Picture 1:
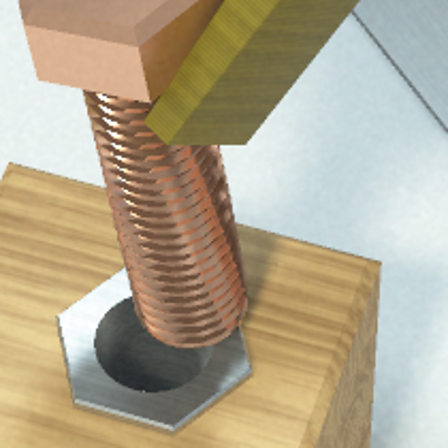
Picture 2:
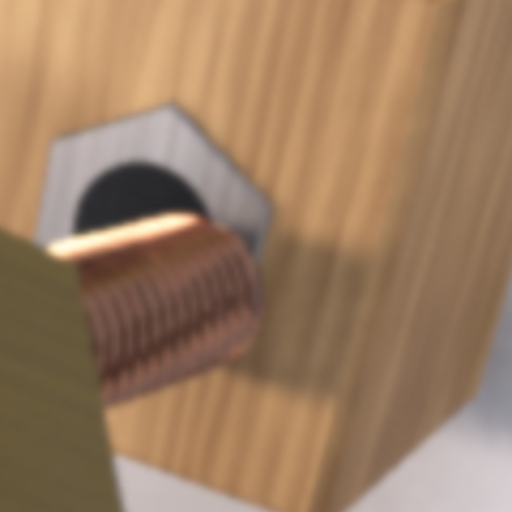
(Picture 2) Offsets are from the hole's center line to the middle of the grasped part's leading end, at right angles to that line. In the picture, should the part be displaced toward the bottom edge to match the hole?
No

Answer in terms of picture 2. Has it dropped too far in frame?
Yes

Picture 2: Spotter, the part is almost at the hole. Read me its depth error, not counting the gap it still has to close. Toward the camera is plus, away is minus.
+2.9 mm

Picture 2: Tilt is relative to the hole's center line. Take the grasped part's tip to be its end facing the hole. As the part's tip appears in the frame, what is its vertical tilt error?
Tip tilted down
